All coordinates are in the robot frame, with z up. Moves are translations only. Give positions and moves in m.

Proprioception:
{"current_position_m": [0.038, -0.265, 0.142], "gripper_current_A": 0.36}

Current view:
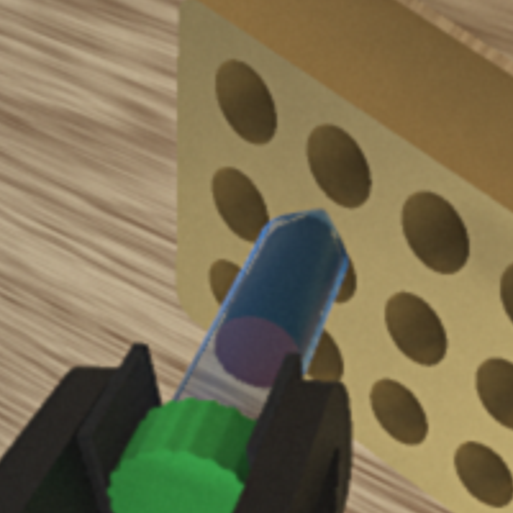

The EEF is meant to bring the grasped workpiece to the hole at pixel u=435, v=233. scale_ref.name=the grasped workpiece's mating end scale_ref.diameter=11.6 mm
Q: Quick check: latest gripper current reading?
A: 0.36 A

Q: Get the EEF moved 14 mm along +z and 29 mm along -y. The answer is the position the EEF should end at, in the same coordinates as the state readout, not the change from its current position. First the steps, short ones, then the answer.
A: Now at [0.038, -0.265, 0.142]
Move by [0.000, -0.029, 0.014]
x: 0.038 + 0.000 = 0.038
y: -0.265 - 0.029 = -0.294
z: 0.142 + 0.014 = 0.156
=> [0.038, -0.294, 0.156]
